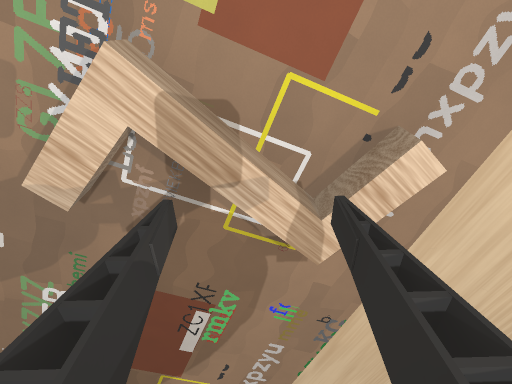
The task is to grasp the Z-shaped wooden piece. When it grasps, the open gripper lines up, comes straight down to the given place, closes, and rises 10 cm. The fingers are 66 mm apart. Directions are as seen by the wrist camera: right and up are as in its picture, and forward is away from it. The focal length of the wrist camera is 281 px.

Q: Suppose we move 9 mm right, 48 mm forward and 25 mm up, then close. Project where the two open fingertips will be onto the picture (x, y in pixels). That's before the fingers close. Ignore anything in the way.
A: (214, 165) and (326, 162)

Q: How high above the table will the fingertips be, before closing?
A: 6 mm

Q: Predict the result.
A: A finger hits the Z-shaped wooden piece on the way in.
